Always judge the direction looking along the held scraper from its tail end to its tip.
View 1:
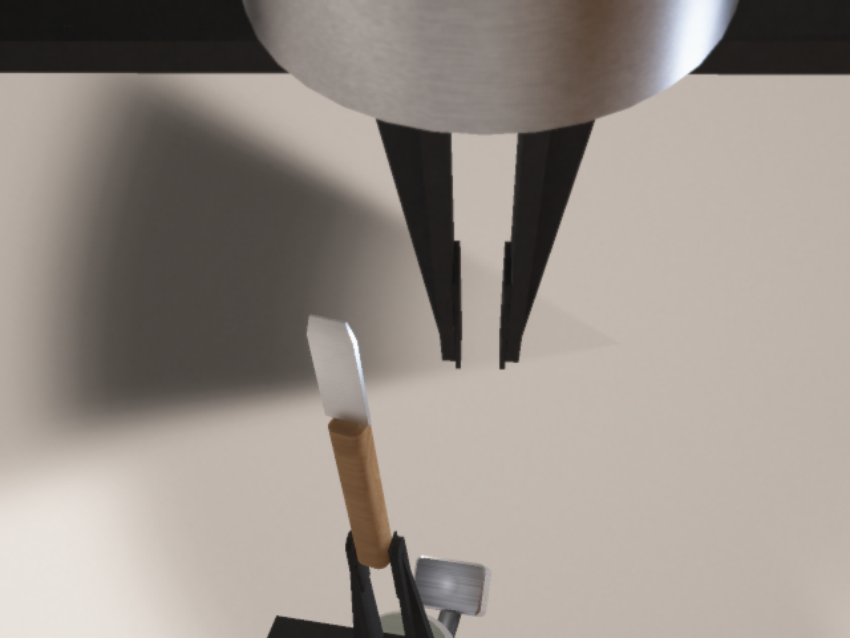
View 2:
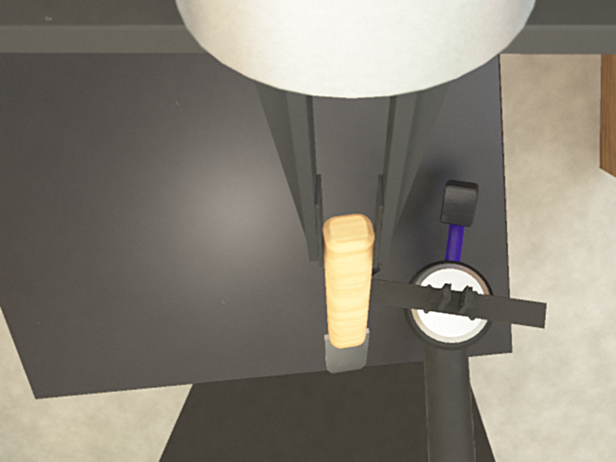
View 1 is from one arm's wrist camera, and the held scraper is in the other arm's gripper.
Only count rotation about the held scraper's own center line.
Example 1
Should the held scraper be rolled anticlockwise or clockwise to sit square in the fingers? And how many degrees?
clockwise, 11°
